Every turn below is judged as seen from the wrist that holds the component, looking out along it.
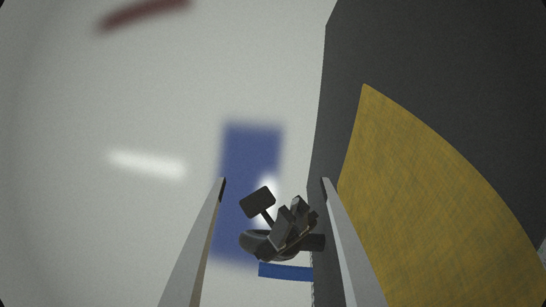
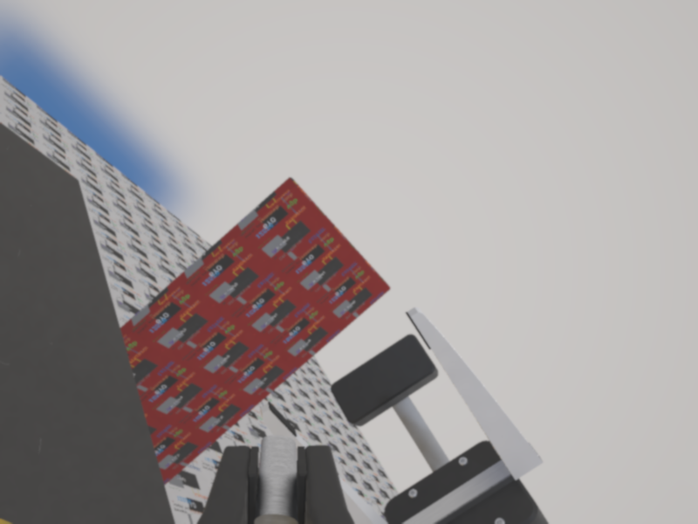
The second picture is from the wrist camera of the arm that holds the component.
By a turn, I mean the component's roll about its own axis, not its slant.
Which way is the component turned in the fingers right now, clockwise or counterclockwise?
clockwise
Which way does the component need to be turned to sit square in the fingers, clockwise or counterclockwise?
counterclockwise
